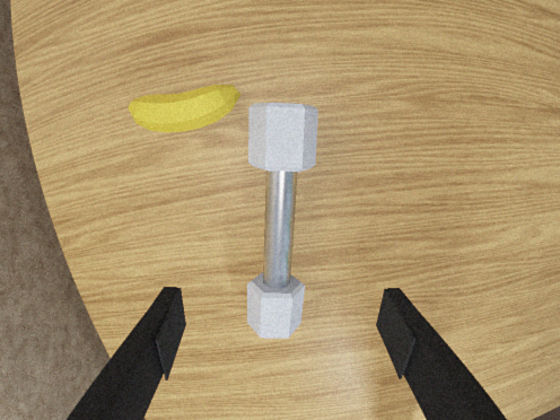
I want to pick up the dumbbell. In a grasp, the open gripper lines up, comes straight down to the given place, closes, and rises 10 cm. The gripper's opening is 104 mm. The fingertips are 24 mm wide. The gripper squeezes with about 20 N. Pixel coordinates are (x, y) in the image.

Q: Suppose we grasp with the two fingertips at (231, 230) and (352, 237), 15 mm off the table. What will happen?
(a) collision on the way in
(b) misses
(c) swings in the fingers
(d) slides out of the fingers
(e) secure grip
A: e
